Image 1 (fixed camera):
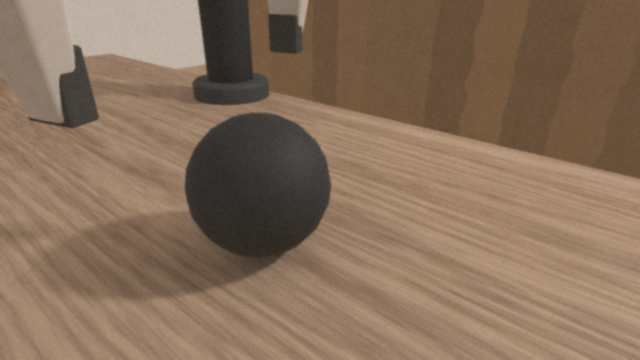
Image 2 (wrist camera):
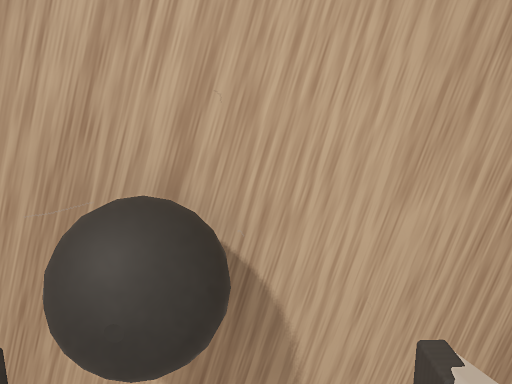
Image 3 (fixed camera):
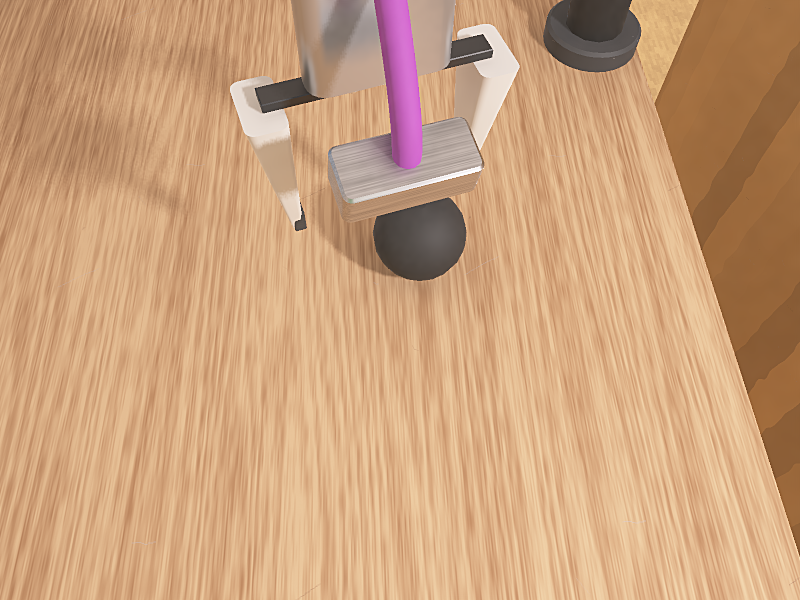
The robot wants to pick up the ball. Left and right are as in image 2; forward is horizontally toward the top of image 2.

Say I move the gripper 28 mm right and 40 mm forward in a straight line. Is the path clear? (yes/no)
yes
